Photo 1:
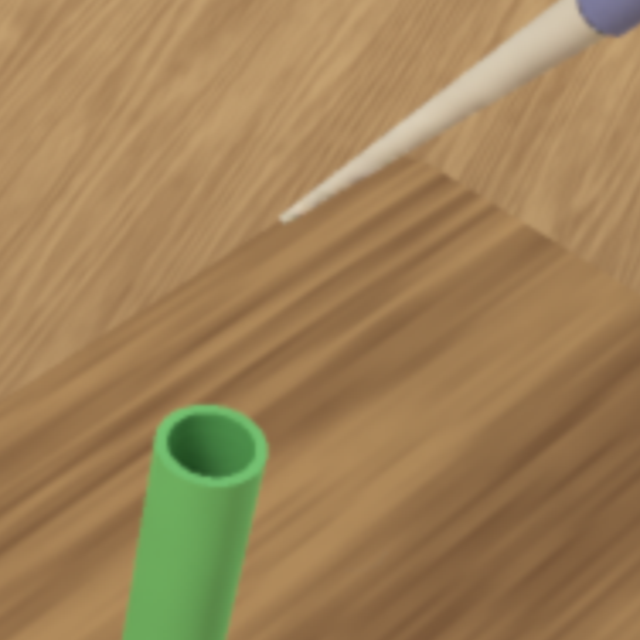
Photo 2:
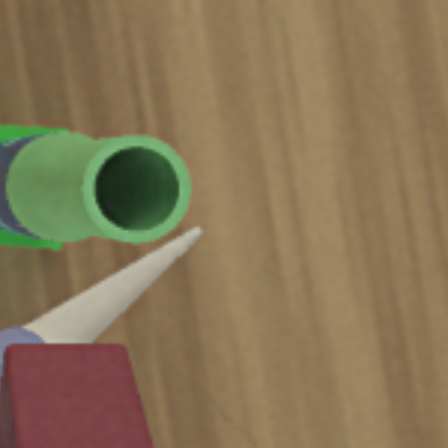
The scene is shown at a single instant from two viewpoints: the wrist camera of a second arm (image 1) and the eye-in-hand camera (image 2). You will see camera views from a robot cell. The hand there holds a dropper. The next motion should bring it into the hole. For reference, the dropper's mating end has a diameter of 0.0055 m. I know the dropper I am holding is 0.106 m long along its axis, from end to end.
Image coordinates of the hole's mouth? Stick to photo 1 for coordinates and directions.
[211, 444]
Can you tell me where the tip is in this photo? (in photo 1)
[283, 219]
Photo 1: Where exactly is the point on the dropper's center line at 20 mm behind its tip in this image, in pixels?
[405, 137]
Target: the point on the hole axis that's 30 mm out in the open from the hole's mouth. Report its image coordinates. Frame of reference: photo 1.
[246, 261]
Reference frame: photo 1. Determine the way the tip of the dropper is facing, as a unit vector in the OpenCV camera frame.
[-0.50, 0.29, 0.81]
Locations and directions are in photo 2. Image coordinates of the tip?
[196, 232]
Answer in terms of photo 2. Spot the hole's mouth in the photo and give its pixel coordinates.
[136, 189]
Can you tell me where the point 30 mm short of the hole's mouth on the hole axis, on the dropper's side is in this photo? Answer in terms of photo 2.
[188, 190]
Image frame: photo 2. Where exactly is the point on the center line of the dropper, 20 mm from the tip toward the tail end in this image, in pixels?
[132, 281]
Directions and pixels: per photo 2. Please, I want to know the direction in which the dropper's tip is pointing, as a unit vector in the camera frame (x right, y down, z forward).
[0.53, -0.22, 0.82]
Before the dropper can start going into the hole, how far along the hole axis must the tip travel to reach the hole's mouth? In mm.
34.1 mm
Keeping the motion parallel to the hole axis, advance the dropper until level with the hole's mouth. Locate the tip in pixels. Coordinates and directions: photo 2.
[137, 224]
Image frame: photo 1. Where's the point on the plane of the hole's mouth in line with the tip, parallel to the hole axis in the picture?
[240, 430]
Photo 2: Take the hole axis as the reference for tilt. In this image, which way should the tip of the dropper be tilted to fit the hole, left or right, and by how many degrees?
Left, 31 degrees
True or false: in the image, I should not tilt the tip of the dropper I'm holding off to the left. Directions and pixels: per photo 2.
False
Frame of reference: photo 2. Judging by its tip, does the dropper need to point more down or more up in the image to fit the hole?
down
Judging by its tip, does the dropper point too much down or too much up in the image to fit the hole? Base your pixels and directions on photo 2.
up
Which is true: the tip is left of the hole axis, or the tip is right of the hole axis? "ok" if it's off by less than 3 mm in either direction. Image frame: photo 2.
ok
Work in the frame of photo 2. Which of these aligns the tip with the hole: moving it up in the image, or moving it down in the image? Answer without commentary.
Up
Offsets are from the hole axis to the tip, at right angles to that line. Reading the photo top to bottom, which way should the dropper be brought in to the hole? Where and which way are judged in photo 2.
Toward the top
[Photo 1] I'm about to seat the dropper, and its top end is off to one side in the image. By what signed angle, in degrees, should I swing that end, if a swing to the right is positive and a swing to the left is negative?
-32°
